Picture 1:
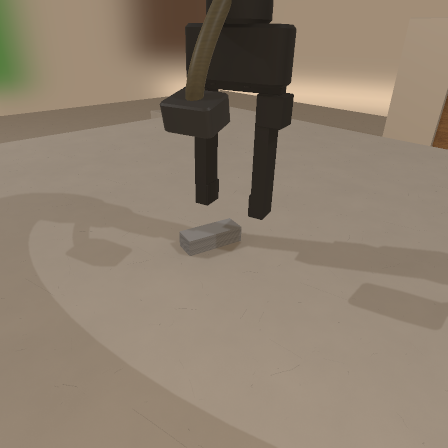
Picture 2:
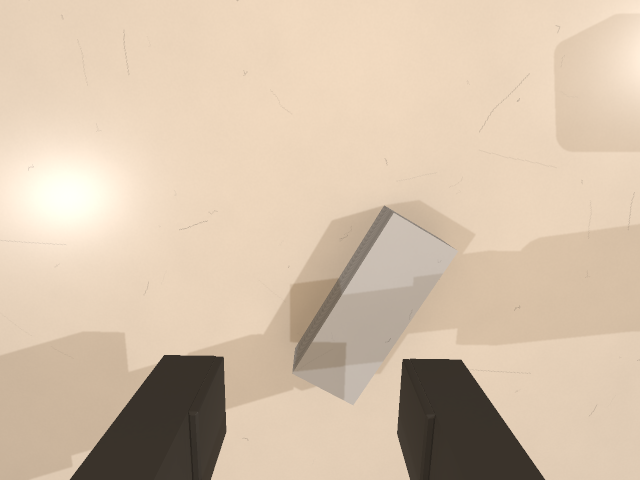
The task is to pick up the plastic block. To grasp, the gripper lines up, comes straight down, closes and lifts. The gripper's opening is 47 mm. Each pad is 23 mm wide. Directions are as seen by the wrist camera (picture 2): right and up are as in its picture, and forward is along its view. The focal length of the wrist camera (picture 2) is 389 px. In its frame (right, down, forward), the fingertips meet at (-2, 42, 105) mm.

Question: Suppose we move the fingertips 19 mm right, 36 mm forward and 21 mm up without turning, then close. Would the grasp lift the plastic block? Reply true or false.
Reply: true
